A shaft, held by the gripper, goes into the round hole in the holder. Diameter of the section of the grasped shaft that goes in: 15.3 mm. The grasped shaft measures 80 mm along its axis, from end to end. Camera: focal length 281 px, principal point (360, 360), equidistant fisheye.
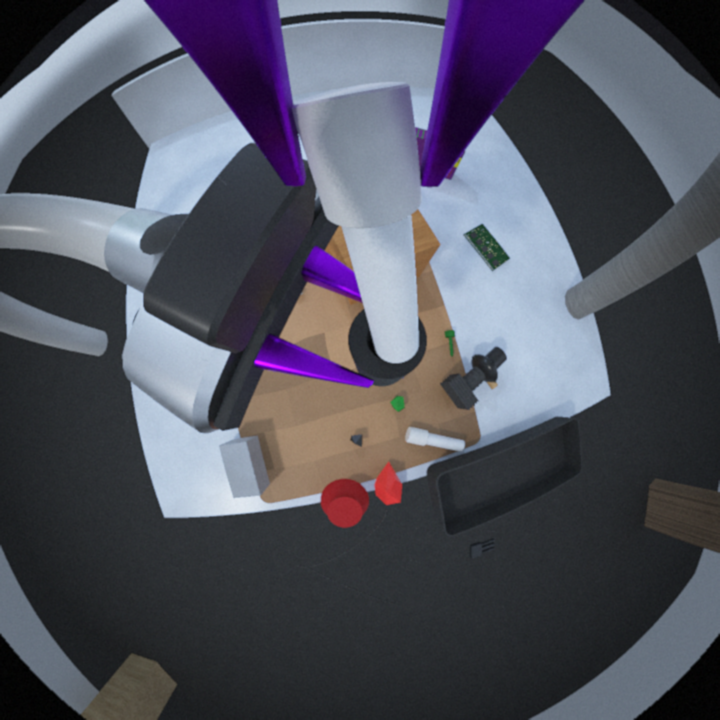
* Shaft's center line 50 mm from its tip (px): (376, 223)
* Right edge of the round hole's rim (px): (409, 338)
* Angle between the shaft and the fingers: 19 deg
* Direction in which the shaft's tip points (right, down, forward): [0.19, 0.50, 0.84]

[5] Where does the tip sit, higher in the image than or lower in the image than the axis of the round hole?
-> Lower

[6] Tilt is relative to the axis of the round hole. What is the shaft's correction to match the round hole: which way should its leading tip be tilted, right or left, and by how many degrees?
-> Left, 9 degrees

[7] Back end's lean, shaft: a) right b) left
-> b
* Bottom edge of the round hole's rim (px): (388, 360)

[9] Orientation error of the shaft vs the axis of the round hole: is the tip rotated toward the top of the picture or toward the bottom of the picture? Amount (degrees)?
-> Down, 22 deg

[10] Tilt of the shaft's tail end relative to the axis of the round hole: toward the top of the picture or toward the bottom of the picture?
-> Up
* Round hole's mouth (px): (387, 338)
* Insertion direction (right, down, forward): [0.03, 0.15, 0.99]
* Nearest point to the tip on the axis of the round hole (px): (388, 337)
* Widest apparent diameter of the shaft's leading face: 35 px
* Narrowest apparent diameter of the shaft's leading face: 29 px
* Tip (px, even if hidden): (397, 346)
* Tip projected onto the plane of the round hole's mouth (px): (396, 347)
